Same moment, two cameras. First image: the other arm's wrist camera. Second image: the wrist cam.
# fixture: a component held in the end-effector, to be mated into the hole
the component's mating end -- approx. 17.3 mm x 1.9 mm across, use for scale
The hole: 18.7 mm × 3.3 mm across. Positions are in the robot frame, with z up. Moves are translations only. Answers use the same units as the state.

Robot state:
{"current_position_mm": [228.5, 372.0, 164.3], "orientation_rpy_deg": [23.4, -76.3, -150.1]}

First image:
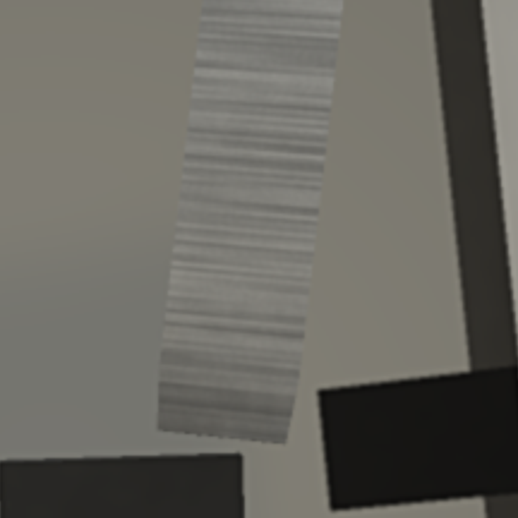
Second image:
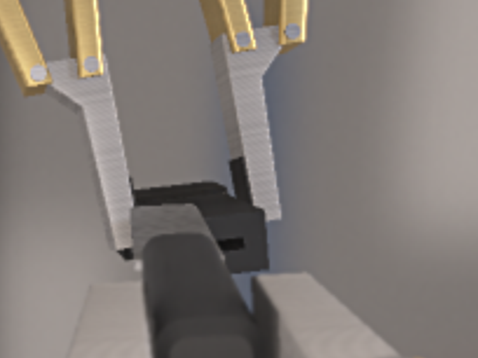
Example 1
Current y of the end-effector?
372.0
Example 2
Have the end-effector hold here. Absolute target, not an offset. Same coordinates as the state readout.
[228.5, 372.0, 164.3]
